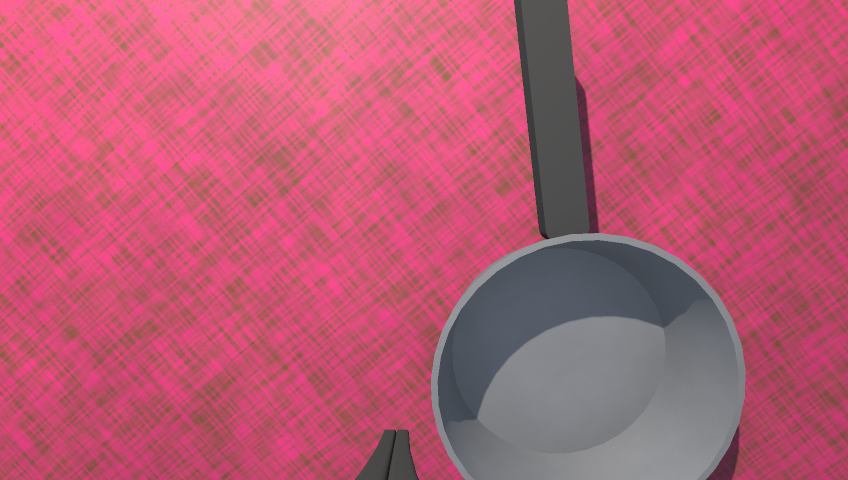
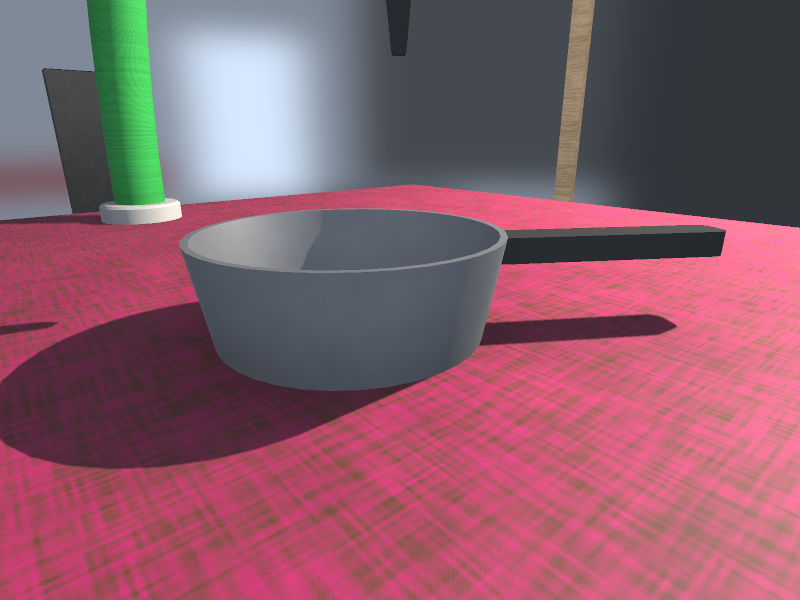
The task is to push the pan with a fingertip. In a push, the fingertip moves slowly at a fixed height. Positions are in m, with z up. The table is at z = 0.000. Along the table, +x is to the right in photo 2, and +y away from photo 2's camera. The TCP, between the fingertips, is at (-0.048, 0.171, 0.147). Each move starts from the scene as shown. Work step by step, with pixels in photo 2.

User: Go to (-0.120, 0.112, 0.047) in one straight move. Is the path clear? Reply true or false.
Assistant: Path of the gripper's tip: (399, 55) to (274, 231)
Height above the table: 0.147 m to 0.047 m
Nothing is in the way.
Answer: true

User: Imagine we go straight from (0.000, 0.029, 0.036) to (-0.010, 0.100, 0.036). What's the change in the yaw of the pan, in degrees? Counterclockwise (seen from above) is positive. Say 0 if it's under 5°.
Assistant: Center of mass: (366, 294)
Path: (513, 294) to (468, 254)
Looking along the push, its line passes 0.058 m right of the center of mass.
Pushing on the right turns it counterclockwise.
Answer: 29
